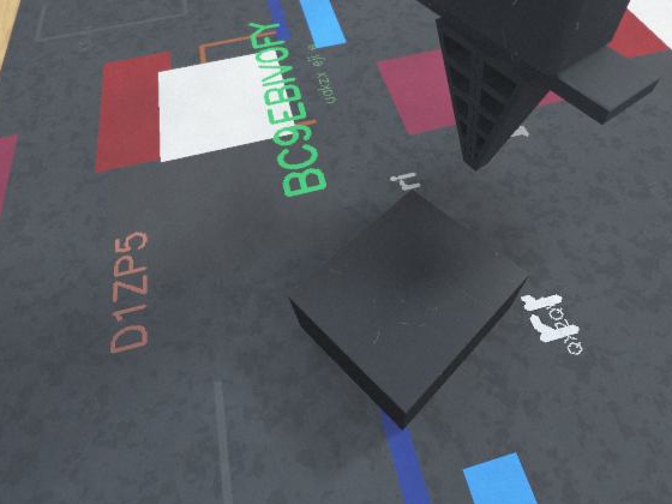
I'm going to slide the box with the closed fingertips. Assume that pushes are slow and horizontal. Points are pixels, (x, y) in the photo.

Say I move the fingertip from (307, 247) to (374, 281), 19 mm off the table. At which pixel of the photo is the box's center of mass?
(407, 302)

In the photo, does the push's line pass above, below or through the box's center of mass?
Through it

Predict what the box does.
It slides along with almost no turn.
